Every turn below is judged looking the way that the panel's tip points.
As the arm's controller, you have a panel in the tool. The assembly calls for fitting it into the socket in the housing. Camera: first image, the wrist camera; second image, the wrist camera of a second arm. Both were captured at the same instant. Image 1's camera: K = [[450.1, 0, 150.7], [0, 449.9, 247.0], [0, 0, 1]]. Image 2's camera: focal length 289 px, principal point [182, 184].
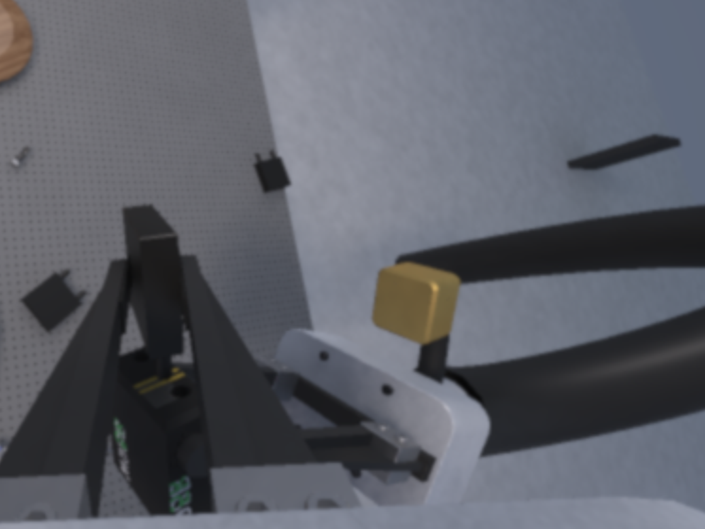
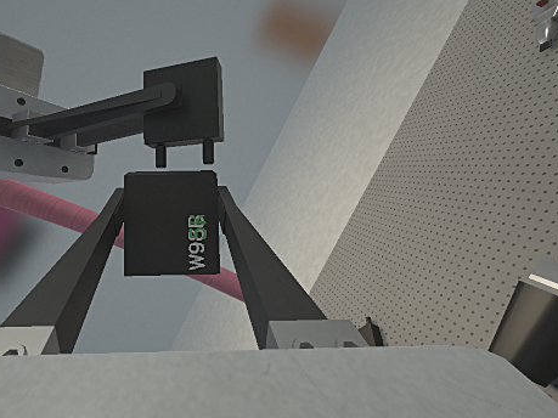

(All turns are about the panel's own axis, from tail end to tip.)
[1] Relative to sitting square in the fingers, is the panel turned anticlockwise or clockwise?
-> Anticlockwise
